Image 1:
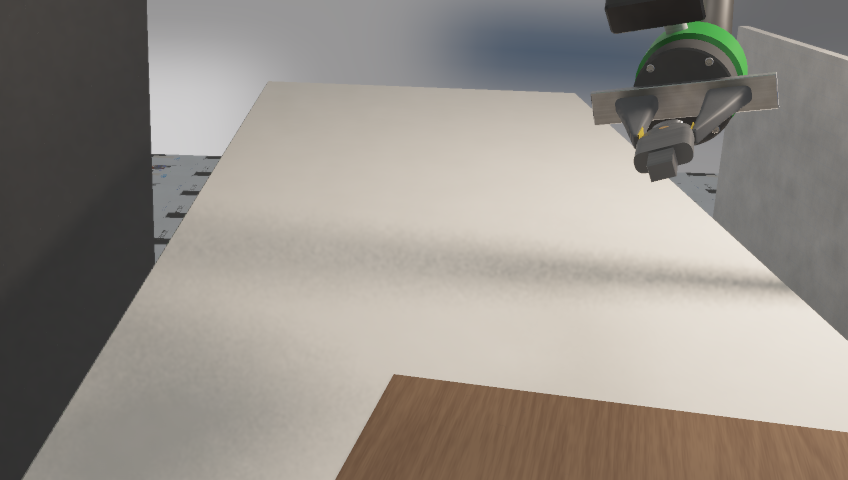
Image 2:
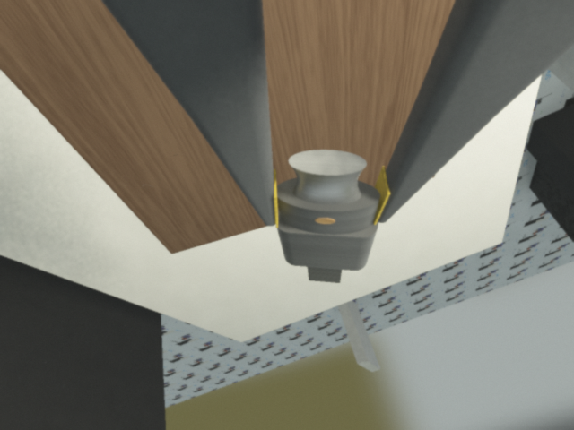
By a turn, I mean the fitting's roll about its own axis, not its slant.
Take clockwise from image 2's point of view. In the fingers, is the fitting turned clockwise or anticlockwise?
clockwise
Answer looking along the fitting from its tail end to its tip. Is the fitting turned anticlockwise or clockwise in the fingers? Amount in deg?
9 deg clockwise
